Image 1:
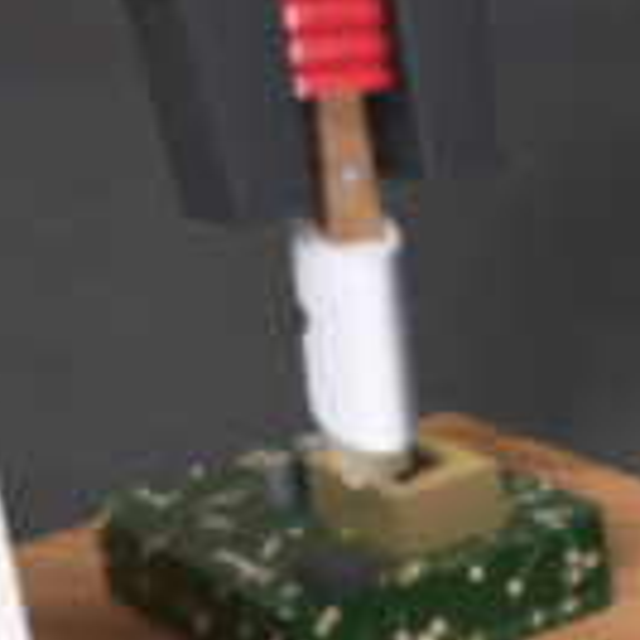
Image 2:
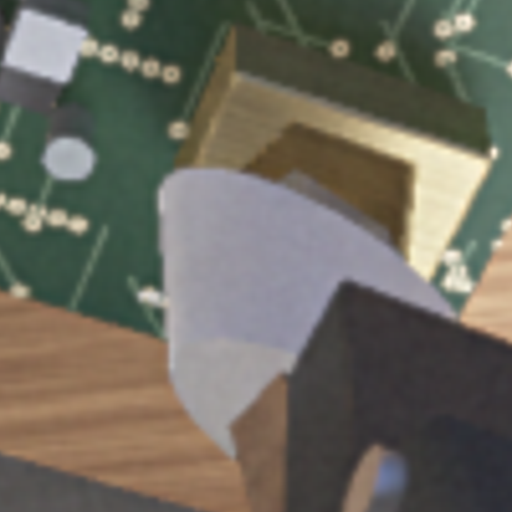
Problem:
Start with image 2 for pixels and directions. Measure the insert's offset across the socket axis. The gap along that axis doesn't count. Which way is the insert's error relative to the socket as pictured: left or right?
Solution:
Left
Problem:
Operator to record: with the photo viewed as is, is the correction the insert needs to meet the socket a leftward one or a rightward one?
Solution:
Rightward
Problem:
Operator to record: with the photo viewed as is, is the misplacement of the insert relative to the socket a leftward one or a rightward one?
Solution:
Leftward
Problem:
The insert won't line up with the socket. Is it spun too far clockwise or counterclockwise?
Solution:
It's spun 18° too far clockwise.
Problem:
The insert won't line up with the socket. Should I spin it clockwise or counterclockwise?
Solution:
Spin it 18° counterclockwise.
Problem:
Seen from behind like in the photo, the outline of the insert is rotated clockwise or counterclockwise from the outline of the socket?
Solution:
clockwise
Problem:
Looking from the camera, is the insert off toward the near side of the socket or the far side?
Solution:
Far side
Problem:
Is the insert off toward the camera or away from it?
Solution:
away
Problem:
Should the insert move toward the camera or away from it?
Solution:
toward
